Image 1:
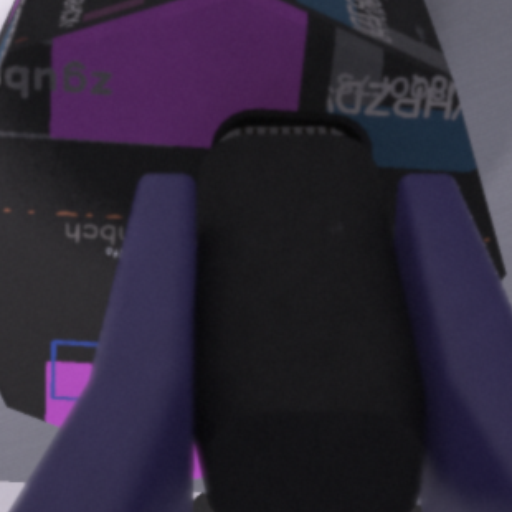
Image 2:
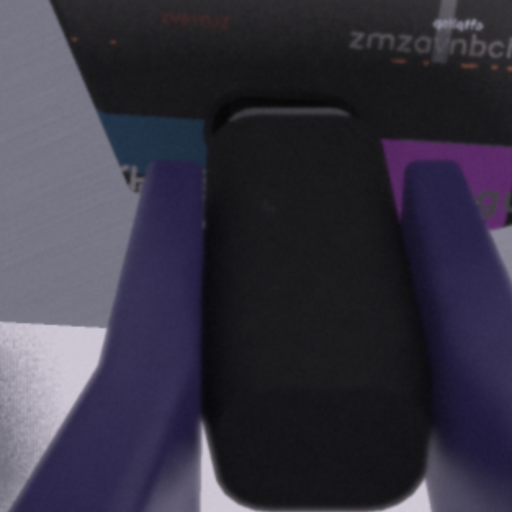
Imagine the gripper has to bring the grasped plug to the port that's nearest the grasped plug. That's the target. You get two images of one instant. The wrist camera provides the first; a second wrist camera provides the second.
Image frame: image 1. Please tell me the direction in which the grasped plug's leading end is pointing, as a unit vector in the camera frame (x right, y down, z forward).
[0.00, -0.47, 0.88]
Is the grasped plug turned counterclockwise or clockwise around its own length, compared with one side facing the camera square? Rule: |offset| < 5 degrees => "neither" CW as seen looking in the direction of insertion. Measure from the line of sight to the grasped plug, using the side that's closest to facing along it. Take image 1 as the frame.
Clockwise
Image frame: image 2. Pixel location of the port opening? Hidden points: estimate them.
[283, 133]
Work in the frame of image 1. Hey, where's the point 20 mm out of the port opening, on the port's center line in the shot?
[303, 263]
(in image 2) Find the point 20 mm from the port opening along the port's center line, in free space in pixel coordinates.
[292, 242]
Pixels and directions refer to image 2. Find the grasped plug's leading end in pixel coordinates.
[291, 138]
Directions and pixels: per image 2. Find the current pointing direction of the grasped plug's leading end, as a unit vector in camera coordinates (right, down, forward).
[0.00, -0.47, 0.88]
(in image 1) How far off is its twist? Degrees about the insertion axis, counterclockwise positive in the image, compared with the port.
+4
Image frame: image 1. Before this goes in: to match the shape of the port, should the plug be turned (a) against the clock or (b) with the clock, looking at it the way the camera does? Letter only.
b
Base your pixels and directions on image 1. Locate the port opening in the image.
[291, 152]
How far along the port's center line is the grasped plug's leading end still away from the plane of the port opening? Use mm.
1.1 mm
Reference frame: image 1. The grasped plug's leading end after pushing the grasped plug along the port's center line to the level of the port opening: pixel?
[283, 152]
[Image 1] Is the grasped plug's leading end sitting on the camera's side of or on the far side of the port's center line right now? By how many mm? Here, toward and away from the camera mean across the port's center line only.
Camera's side, 0.1 mm
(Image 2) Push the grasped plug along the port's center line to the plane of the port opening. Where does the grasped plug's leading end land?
[291, 133]
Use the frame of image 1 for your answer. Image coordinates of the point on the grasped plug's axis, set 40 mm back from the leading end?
[309, 424]
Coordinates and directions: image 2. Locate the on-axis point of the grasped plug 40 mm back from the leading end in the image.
[316, 402]
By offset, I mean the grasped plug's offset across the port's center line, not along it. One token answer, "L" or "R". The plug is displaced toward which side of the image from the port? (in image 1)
L
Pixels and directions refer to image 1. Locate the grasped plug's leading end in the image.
[284, 157]
